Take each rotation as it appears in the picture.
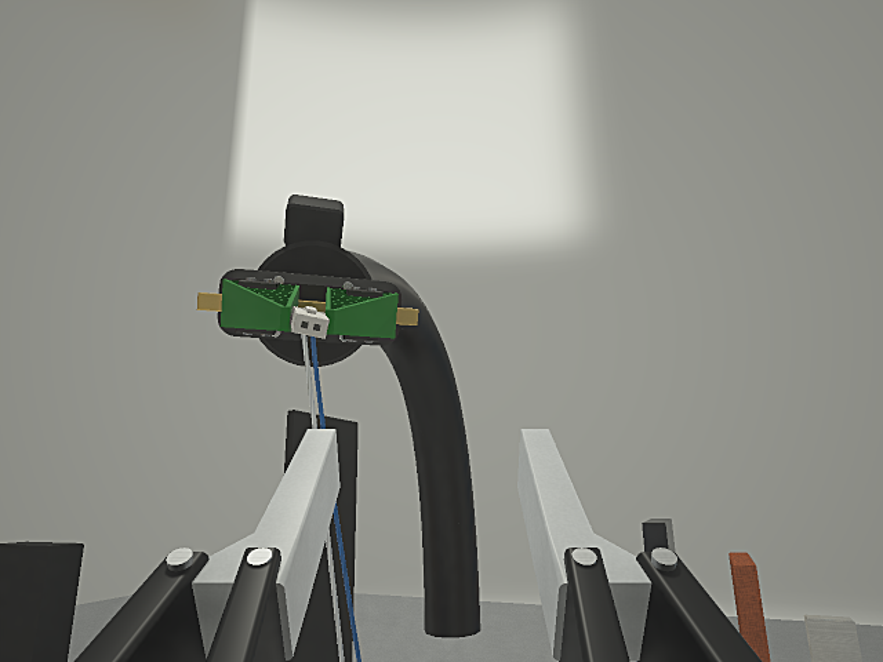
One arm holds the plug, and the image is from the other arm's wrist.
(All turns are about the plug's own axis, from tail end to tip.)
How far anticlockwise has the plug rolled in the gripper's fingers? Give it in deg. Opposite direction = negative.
-8.6
